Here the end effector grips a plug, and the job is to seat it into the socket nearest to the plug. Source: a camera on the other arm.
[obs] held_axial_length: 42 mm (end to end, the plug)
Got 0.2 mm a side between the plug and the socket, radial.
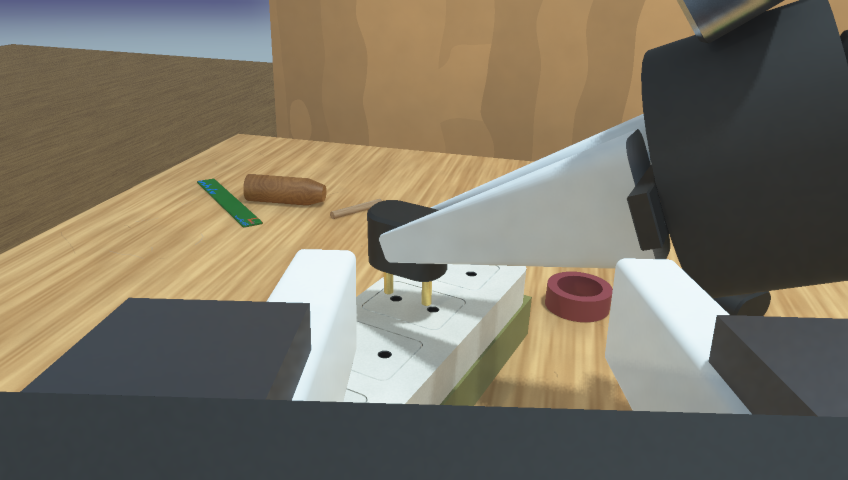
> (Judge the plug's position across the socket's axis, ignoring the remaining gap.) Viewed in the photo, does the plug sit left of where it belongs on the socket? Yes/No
Yes
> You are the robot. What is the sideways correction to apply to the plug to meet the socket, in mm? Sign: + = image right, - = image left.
+3.2 mm
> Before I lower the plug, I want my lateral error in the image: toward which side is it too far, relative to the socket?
The left.
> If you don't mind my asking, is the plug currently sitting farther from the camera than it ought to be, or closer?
closer
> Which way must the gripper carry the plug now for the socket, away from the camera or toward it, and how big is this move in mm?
Away from the camera, 1.7 mm.
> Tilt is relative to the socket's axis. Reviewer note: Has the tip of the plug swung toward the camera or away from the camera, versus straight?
The tip has swung 5° away from the camera.
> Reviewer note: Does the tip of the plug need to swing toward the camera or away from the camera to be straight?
The tip needs to swing 5° toward the camera.
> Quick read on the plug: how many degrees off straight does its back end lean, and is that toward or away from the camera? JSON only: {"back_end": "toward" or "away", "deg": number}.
{"back_end": "toward", "deg": 5}
